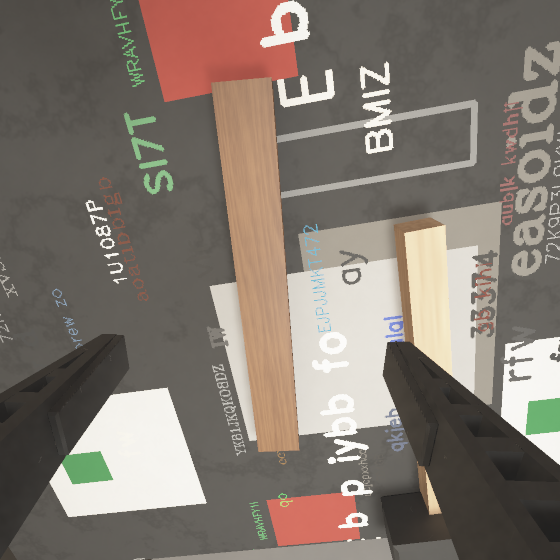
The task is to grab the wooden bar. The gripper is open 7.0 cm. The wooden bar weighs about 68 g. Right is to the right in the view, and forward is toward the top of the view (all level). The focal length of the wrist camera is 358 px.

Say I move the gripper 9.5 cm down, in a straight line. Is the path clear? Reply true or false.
true
